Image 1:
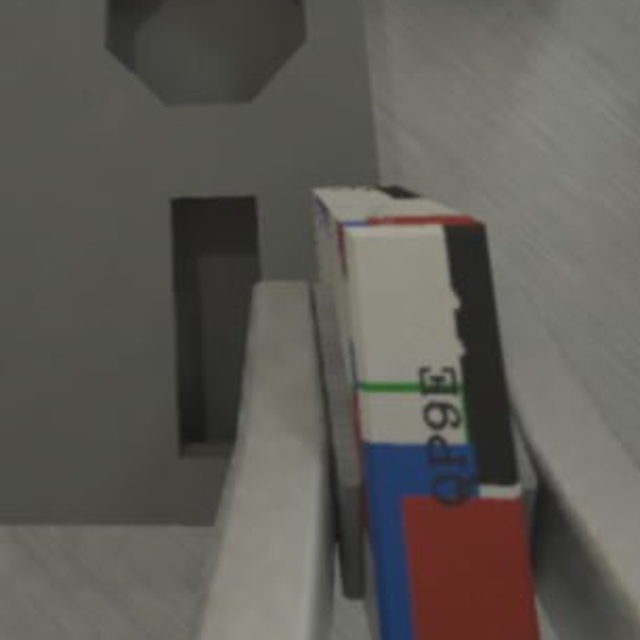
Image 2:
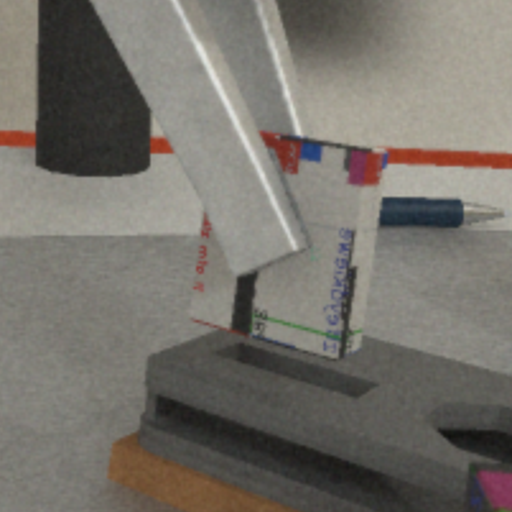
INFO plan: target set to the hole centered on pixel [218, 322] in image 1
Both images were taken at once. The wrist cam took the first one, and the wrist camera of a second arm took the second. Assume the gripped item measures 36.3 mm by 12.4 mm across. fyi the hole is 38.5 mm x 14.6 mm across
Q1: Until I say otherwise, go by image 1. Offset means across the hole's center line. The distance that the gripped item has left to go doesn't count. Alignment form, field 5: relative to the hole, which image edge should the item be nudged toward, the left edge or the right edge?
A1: Left edge
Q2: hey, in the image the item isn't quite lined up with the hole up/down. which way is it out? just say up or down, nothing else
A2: up
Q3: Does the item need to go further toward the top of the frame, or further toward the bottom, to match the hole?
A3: Further toward the bottom
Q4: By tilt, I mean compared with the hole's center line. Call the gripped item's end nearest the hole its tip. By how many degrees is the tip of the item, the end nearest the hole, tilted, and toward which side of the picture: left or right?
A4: 2° to the right
